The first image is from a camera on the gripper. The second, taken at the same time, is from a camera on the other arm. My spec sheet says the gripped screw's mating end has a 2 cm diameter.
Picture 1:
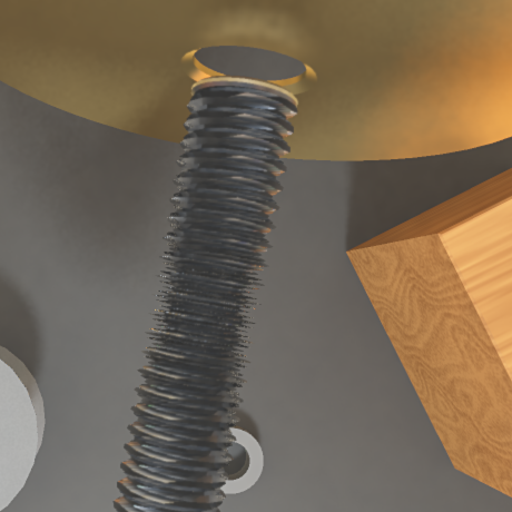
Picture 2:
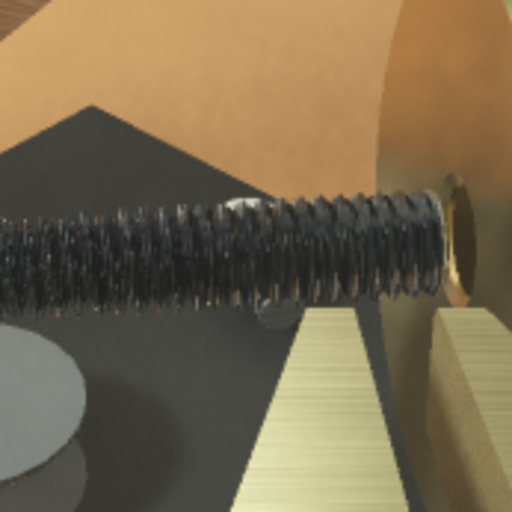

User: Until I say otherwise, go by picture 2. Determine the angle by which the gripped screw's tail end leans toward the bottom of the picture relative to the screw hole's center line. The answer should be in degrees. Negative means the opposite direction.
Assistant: 0
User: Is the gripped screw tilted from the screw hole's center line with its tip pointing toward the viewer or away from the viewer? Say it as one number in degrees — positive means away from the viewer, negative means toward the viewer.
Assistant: 0
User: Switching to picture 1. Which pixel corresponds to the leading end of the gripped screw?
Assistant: (244, 93)
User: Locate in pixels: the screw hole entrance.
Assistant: (247, 73)
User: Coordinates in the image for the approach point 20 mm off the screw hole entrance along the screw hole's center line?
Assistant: (227, 182)
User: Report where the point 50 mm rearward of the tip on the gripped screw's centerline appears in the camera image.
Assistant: (194, 365)
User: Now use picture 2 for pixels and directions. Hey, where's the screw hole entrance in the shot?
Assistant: (455, 241)
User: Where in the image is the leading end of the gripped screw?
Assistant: (435, 242)
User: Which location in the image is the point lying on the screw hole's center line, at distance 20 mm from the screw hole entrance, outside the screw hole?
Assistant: (346, 248)
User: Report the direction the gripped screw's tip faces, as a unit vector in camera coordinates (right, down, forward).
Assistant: [0.99, -0.07, 0.09]
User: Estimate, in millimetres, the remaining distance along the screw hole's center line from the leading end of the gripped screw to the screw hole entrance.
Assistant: 4 mm
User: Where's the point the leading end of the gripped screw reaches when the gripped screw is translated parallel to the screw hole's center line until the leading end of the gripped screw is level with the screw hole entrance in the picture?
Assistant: (455, 241)
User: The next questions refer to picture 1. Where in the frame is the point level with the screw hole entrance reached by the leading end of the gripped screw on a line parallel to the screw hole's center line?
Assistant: (248, 73)
